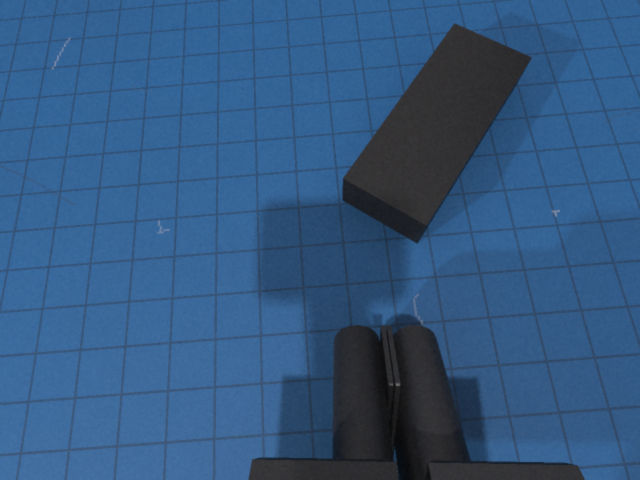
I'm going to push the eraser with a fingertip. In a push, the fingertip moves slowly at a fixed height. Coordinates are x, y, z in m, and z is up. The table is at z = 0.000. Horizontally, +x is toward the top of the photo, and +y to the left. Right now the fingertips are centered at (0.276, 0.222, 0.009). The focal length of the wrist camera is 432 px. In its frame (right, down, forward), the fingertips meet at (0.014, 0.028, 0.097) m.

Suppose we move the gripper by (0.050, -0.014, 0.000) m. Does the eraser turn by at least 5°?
No
